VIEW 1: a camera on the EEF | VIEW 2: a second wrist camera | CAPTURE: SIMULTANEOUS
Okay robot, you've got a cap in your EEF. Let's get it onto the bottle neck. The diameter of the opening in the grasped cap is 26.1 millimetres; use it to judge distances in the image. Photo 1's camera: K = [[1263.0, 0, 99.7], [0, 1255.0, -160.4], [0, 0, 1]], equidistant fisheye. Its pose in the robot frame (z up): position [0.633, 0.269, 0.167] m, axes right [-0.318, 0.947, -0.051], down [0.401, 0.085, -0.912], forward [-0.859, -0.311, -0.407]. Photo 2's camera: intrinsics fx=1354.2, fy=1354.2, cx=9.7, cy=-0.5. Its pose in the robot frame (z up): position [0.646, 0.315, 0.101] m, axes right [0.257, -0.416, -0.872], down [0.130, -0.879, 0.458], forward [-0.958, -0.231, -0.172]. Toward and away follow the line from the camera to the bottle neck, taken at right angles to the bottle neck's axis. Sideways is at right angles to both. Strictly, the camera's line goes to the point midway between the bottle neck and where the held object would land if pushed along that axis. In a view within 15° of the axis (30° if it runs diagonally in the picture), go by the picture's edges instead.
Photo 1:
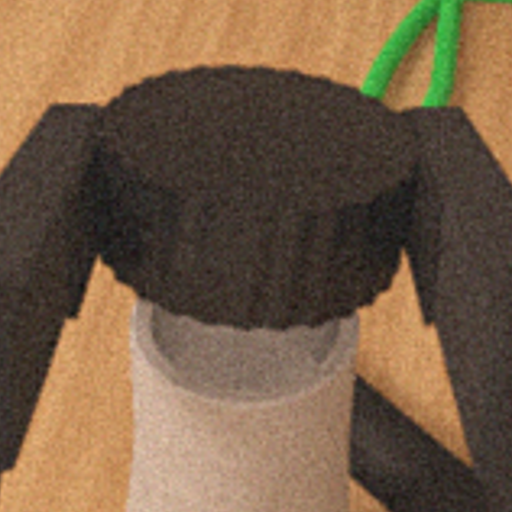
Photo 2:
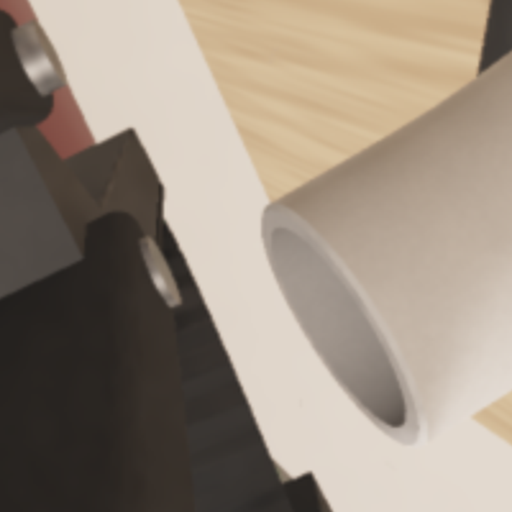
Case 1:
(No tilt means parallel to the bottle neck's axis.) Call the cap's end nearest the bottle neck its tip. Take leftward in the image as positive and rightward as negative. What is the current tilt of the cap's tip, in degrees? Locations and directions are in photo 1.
5°
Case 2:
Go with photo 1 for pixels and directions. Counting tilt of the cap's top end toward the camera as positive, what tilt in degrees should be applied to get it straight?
10°
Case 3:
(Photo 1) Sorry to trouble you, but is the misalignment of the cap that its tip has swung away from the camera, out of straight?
No
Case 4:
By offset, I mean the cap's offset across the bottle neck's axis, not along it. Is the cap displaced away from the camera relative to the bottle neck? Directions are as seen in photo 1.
Yes
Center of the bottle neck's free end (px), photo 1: (245, 319)
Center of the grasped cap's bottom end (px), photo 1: (247, 241)
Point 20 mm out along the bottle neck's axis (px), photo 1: (248, 179)
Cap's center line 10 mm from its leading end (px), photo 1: (258, 157)
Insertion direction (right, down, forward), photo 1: [0.05, 0.91, 0.41]
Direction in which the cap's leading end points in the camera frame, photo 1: [-0.06, 0.97, 0.25]
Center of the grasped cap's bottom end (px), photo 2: (232, 381)
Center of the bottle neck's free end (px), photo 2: (335, 326)
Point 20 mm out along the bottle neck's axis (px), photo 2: (147, 438)
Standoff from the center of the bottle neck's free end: 10.6 mm
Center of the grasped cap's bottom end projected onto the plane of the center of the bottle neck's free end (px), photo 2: (329, 323)
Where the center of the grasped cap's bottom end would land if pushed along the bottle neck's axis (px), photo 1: (245, 311)
